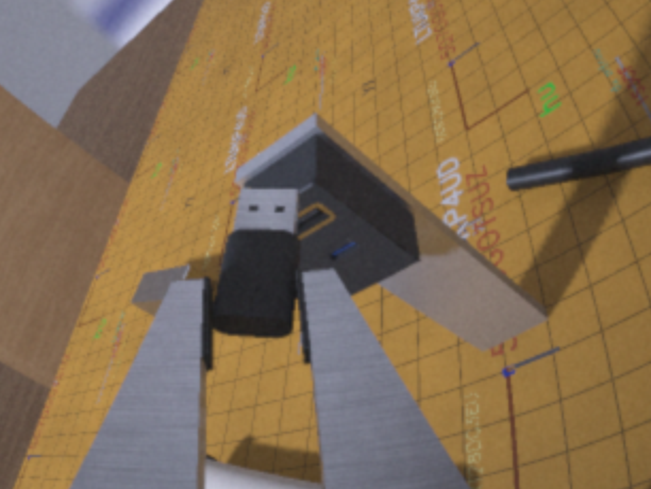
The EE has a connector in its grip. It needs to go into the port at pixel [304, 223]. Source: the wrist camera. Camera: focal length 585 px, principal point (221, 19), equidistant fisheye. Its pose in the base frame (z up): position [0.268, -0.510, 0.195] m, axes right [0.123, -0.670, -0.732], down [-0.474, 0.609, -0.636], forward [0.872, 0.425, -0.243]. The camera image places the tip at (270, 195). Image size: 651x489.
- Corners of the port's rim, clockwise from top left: (277, 230), (317, 206), (331, 216), (292, 239)
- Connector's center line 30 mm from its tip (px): (252, 318)
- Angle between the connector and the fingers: 9°
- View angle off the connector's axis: 48°
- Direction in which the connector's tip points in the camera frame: [0.16, -0.51, 0.85]
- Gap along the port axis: 6.3 mm
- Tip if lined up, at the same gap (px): (303, 243)
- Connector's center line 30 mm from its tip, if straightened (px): (258, 315)
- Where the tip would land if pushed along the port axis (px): (271, 175)

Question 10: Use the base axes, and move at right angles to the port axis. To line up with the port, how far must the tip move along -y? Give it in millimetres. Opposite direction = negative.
-5.5

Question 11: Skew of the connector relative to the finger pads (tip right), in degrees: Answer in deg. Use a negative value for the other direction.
9

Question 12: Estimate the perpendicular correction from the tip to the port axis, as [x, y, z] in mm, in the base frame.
[0.0, 5.5, -16.5]

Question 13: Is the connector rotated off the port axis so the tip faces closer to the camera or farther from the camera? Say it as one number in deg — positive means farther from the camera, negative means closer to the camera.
-2

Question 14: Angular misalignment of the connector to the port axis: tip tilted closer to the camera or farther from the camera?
Closer

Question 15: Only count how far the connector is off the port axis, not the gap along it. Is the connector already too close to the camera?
Yes

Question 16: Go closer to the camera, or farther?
Farther.

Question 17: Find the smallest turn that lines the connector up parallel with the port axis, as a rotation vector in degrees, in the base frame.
[0, 0, 3]

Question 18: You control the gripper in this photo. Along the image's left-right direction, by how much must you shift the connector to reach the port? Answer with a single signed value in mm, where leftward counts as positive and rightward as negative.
-7.9 mm

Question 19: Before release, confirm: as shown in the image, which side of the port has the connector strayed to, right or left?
Left

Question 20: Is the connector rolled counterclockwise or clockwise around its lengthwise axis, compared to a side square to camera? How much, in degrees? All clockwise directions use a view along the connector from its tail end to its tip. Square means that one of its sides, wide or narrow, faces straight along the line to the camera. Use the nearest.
Counterclockwise, 8°

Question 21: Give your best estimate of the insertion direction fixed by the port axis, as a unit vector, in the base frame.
[1.00, 0.00, 0.00]

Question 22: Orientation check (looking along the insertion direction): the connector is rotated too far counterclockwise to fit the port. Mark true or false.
False
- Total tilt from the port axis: 3°
